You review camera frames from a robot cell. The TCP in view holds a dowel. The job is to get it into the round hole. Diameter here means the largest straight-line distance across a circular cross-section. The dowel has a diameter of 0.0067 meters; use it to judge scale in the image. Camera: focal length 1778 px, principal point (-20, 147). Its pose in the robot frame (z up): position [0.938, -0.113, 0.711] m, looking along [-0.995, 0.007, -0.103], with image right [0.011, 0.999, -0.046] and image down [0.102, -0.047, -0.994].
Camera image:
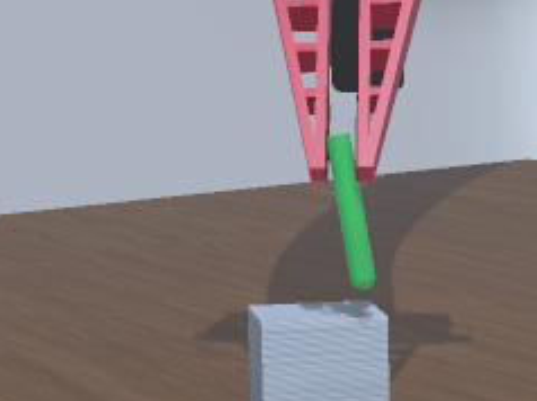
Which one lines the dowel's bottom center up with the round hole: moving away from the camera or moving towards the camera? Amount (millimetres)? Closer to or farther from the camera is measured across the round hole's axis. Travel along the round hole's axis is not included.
Unclear from this view: probably between 3.0 mm away and 17.0 mm away. I'd look again from closer, or from another side.
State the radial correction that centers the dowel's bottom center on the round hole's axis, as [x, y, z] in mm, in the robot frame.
[-11.2, -6.8, 0.0]
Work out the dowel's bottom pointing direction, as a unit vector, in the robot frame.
[0.11, 0.13, -0.99]
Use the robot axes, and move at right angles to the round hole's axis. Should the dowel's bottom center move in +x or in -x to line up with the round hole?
-x
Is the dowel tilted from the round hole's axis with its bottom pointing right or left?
Right
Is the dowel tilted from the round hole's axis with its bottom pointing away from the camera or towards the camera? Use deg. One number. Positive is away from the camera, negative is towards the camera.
-4
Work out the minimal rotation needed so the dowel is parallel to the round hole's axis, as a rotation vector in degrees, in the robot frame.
[-7, 6, 0]
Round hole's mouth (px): (332, 311)
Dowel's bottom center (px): (365, 288)
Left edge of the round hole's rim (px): (320, 311)
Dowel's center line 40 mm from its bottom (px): (339, 146)
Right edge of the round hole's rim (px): (345, 311)
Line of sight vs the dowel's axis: 84°
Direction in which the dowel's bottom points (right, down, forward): [0.17, 0.98, 0.00]
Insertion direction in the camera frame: [0.05, 0.99, 0.10]
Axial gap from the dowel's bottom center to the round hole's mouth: 8.4 mm
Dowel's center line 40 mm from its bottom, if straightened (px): (361, 145)
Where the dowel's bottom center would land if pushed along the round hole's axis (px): (365, 318)
